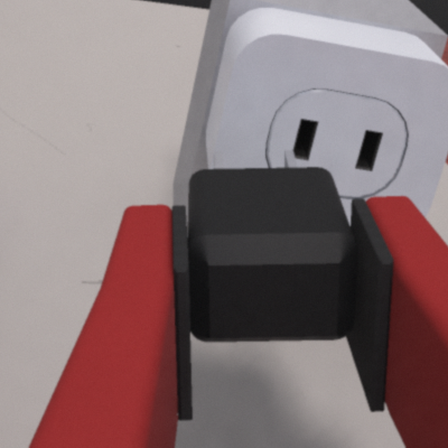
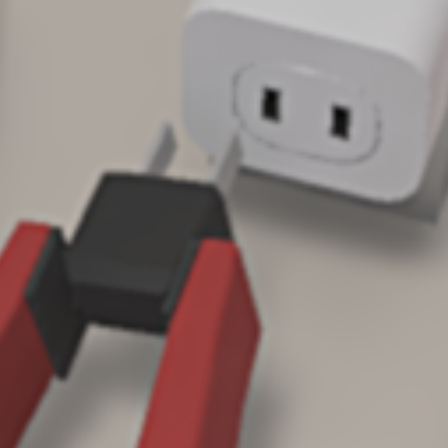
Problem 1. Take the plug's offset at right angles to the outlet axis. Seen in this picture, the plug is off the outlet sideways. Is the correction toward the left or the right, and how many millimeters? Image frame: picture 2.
Toward the right, 14.9 mm
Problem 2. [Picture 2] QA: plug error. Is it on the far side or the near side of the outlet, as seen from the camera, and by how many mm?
Far side, 7.5 mm
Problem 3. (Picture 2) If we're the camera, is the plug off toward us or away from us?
away from us
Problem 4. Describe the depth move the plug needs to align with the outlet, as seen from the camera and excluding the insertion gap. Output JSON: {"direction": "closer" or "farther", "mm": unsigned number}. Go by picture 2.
{"direction": "closer", "mm": 7.5}
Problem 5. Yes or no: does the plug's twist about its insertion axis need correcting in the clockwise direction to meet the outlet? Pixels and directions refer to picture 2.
Yes
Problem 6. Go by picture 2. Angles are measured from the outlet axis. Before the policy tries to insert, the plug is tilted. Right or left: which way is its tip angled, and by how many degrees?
Right, 2 degrees
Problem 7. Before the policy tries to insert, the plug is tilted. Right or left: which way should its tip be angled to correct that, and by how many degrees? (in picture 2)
Left, 2 degrees
